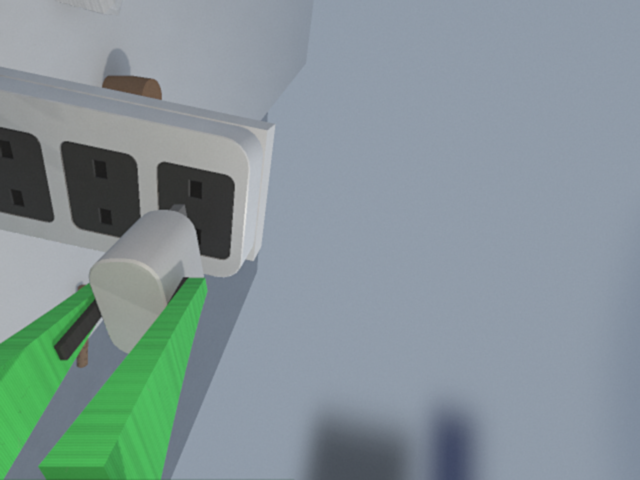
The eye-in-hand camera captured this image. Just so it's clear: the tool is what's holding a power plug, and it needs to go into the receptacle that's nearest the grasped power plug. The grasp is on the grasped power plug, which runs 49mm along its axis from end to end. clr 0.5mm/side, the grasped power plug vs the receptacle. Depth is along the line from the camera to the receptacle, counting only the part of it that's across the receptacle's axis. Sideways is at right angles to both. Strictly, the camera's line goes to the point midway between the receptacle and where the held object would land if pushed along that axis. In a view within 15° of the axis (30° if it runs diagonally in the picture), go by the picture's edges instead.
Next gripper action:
Tilt the power plug's back end 5 deg up in the image and 4 deg farther from the camera, pivoting on its tip. Turn it 10 deg clockwise, as seen from its back end. Shift the power plug 3.6 mm up in the image and 4.9 mm closer to the camera. Then guide it straight in.
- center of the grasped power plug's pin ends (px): (186, 235)
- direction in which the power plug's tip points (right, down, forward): [0.00, -0.48, 0.88]
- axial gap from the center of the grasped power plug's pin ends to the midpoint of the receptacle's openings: 8.7 mm
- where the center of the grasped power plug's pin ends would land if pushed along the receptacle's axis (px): (194, 226)
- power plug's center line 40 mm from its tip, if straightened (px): (131, 292)
